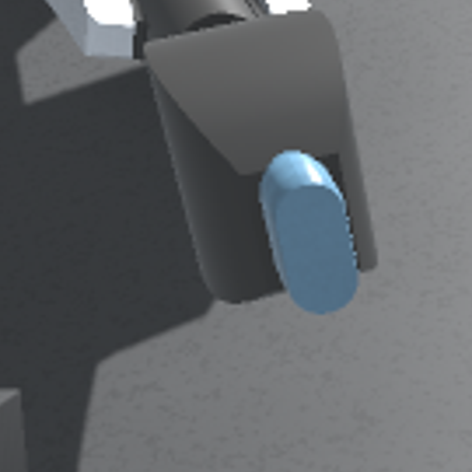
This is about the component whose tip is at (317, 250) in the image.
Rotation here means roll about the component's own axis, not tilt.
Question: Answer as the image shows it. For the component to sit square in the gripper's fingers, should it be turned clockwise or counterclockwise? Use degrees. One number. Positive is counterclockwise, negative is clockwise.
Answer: -18
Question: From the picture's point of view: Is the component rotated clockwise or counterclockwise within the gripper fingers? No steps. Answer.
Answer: counterclockwise
